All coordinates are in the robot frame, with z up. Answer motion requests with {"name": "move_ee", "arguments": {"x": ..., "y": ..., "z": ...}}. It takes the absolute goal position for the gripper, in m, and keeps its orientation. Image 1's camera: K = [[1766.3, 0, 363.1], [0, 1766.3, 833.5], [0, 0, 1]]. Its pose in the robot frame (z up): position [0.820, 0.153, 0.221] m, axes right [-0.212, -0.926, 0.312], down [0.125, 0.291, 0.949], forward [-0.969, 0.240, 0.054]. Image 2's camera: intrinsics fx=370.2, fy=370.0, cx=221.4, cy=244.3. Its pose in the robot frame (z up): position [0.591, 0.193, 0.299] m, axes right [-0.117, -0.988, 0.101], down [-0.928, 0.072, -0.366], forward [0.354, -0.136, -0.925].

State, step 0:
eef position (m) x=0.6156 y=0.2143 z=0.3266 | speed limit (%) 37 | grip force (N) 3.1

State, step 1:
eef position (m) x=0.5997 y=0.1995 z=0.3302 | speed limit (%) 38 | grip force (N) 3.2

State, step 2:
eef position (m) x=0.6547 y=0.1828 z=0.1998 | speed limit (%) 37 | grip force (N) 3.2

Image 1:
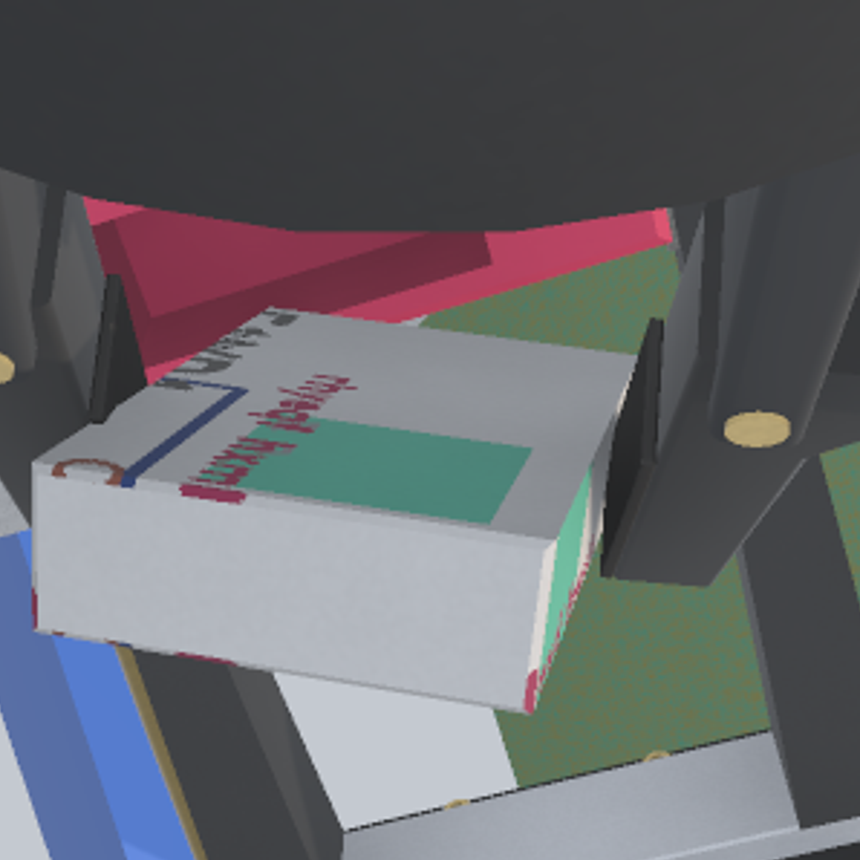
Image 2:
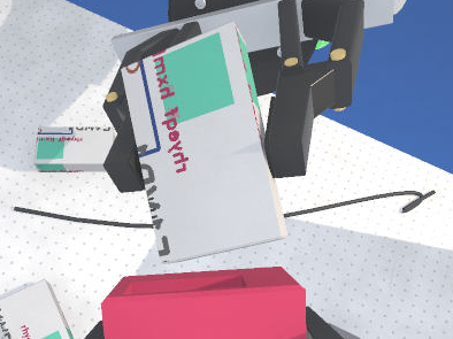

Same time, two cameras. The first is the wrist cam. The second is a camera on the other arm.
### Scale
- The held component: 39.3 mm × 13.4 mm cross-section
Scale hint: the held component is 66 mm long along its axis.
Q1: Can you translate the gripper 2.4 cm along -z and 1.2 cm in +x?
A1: {"name": "move_ee", "arguments": {"x": 0.6667, "y": 0.1828, "z": 0.1758}}
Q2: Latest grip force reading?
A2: 3.2 N
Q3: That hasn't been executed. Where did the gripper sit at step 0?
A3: x=0.6156 y=0.2143 z=0.3266
